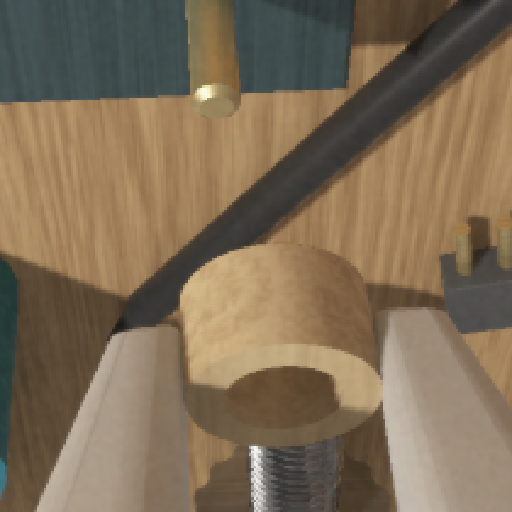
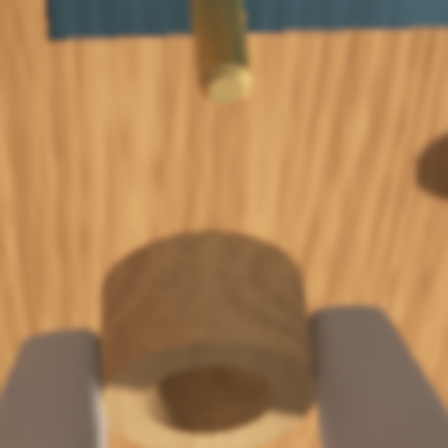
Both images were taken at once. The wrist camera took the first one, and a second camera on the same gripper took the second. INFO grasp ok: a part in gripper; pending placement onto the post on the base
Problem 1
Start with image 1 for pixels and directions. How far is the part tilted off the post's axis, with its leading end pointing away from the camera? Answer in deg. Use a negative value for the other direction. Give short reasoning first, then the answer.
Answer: If it were straight, the part would be seen about 55° from end-on
It's seen about 55° from end-on
Its tail end leans 55 - 55 = 0°
Final answer: 0

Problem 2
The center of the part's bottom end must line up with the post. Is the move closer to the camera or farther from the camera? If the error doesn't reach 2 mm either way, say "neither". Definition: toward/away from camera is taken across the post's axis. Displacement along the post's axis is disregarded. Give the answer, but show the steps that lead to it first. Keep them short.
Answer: Image 1: leading end at x=272, y=298, post at x=216, y=107
Image 2: leading end at x=202, y=291, post at x=226, y=90
Let g be the gap along the axis, d the offset away from image 1's camera, and s the offset to the right in image 1
s ≈ 4.6 mm
In image 1 it looks 20.6 mm out along the axis: 0.72 g + 0.69 d - 0.01 s = 20.6
In image 2 it looks 18.8 mm out along the axis: 0.73 g - 0.68 d - 0.04 s = 18.8
Solving: g = 27.3 mm, d = 1.4 mm
Final answer: neither

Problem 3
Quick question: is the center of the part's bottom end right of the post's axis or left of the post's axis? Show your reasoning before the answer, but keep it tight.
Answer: Leading end at x=272, y=298, post at x=216, y=107
Gap along the axis ≈ 27.3 mm
Pushed straight on, it lands at x=255, y=112
Its miss has a component of 37.9 px right
Scale that way ≈ 8.32 px/mm
Offset = 37.9 / 8.32 = 4.6 mm
Final answer: Right

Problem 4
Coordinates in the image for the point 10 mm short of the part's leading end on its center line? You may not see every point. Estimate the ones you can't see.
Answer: x=281, y=379

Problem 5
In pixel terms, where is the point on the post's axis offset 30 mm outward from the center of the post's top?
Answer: x=230, y=314

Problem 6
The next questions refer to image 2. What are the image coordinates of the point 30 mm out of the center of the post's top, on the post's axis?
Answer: x=251, y=319

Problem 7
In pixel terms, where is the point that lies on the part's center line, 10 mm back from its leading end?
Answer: x=208, y=380

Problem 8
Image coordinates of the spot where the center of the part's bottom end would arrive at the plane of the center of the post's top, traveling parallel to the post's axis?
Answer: x=184, y=84

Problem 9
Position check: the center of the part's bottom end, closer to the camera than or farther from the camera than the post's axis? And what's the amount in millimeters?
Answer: Closer, 1.5 mm

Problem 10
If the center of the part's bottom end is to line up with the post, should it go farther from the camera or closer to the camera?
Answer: Farther

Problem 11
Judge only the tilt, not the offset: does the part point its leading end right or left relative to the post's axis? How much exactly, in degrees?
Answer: Right, 1 deg

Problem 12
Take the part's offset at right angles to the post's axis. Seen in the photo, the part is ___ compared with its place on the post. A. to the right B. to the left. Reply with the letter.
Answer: B

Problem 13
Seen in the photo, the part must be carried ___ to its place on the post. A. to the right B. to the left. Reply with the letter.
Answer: A
